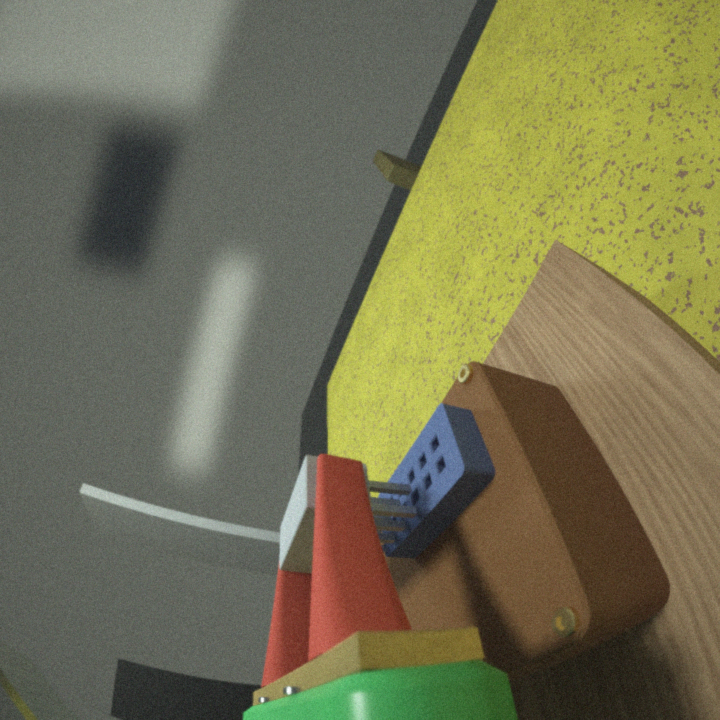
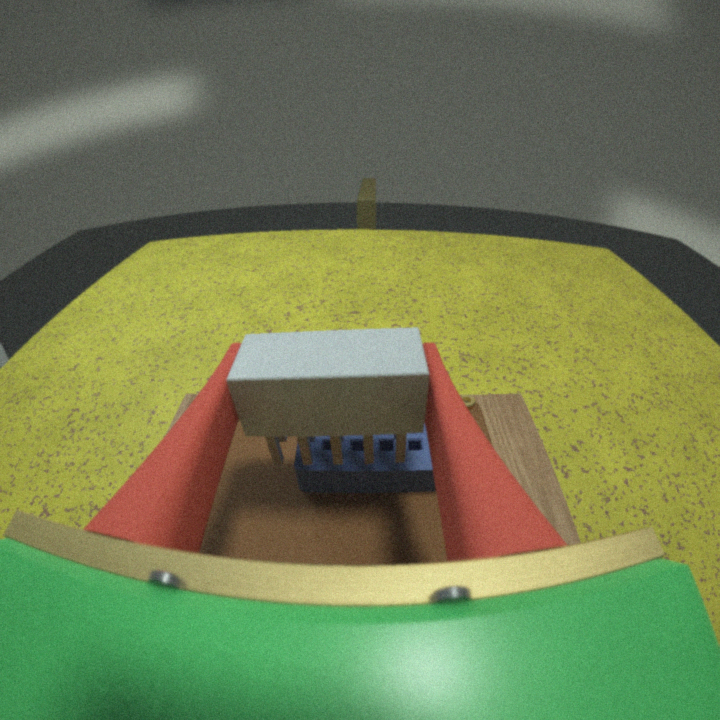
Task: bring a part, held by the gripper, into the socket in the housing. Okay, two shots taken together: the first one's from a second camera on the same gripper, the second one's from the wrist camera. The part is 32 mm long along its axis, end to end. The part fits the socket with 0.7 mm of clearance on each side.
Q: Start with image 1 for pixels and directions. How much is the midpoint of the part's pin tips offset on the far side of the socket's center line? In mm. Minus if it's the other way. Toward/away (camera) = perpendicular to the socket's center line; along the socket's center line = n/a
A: 6.1
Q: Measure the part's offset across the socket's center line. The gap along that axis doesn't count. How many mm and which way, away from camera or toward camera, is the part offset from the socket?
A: 6.1 mm away from the camera.
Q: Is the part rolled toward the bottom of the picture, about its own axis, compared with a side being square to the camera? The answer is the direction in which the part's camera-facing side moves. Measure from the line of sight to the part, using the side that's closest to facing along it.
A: No
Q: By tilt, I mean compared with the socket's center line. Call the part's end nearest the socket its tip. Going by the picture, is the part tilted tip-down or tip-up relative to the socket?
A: tip-up
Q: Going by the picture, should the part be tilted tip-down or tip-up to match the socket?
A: tip-down
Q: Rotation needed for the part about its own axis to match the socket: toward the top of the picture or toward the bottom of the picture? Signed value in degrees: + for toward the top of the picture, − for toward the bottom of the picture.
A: -0.5
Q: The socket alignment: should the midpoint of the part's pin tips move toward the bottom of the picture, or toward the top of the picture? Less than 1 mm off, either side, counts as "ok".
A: Up
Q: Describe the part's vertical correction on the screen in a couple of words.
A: Move it up
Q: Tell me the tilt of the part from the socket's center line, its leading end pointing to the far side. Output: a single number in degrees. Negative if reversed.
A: -0.9
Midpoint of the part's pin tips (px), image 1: (391, 528)
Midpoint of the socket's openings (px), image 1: (412, 486)
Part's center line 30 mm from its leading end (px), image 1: (298, 519)
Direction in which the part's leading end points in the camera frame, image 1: [0.94, 0.21, 0.26]
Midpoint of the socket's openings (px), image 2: (386, 434)
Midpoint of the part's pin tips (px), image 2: (339, 449)
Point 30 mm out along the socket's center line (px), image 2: (390, 347)
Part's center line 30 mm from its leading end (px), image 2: (328, 359)
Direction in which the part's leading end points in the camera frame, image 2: [0.04, 0.80, 0.60]
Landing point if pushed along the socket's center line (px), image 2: (339, 455)
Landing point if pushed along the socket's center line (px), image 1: (398, 528)
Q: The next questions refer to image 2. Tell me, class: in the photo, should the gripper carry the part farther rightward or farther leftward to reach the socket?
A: It should carry it farther rightward.
